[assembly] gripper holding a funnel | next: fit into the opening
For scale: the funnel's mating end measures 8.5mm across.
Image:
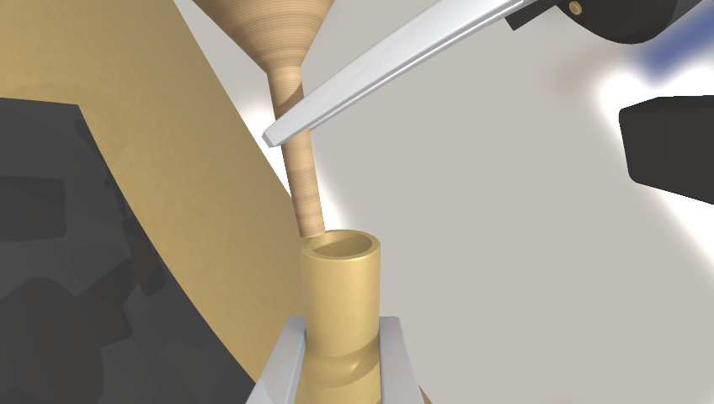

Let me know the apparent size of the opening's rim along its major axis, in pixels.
64 px

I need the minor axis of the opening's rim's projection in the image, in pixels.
25 px

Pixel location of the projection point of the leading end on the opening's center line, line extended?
(339,234)

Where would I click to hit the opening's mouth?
(340,243)

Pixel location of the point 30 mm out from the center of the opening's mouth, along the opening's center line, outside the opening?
(337,126)

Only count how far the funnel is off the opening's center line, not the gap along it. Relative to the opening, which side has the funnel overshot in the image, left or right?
Left

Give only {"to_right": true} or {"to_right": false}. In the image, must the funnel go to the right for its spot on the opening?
{"to_right": true}

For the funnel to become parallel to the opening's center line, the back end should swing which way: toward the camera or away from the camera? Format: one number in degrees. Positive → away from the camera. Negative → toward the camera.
-7

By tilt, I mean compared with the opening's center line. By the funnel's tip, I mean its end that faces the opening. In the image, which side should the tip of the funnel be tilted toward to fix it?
Left

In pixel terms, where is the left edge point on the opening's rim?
(307,244)

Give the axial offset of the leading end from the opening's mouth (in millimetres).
2 mm

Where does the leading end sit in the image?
(312,233)

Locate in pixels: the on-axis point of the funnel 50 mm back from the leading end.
(279,43)

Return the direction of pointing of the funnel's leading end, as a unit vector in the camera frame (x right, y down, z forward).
[0.17, 0.97, 0.17]

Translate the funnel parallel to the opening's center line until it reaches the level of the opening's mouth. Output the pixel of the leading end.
(313,242)
